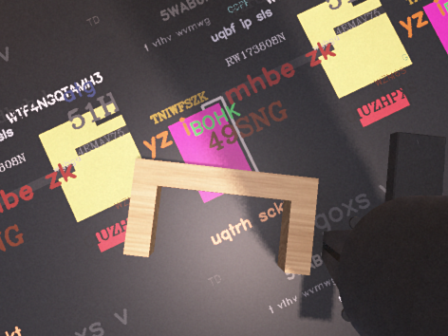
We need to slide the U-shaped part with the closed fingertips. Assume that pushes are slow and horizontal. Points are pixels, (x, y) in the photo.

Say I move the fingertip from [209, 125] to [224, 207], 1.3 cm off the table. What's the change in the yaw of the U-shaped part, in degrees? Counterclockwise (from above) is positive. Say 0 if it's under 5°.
0
